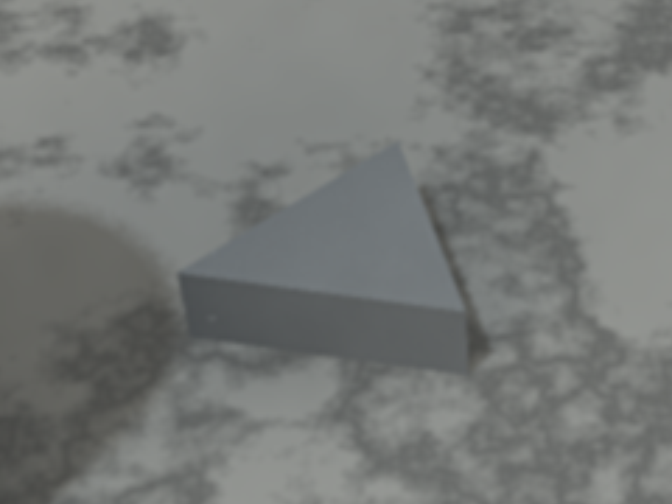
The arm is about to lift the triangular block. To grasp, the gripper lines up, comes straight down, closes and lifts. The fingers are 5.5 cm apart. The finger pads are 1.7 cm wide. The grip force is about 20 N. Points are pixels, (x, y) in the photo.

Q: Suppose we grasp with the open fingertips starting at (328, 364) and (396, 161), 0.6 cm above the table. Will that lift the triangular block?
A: Yes.
